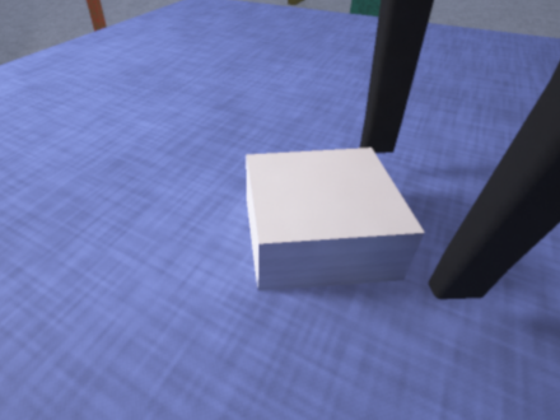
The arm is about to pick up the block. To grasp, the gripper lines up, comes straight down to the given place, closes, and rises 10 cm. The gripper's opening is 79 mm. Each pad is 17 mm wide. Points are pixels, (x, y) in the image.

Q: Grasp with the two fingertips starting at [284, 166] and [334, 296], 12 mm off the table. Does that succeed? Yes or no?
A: Yes
